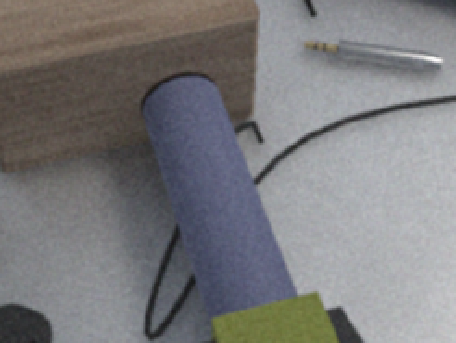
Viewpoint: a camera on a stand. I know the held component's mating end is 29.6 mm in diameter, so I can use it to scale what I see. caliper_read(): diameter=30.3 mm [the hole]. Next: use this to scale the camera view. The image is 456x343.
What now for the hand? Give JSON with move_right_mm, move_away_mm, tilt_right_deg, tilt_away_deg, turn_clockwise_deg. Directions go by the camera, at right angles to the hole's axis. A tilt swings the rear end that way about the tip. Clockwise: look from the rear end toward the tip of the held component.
{"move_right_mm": -0.3, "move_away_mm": -0.1, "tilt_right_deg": 0, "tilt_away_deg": 0, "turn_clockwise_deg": 0}
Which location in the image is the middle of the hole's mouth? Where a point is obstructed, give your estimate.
(178, 100)
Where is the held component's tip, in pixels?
(179, 100)
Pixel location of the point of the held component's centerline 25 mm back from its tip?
(198, 153)
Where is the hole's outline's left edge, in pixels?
(140, 114)
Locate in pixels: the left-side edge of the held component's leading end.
(147, 112)
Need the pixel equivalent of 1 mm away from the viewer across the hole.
1.7
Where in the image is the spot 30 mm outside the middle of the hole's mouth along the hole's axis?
(201, 164)
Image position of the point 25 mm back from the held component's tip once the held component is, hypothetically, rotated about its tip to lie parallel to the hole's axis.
(198, 153)
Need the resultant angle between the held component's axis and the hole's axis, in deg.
0
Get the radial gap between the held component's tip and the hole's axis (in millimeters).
0.3
